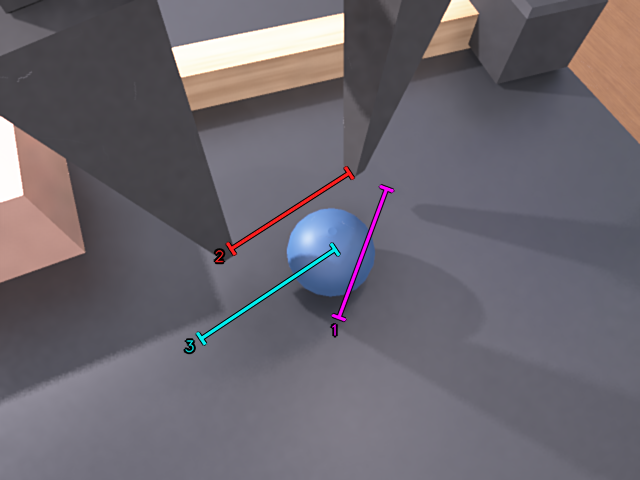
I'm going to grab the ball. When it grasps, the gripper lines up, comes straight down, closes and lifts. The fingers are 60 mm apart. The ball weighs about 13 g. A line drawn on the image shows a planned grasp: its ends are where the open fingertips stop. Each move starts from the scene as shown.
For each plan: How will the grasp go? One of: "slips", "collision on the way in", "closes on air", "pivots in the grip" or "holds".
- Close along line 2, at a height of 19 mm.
closes on air
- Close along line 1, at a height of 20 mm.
slips
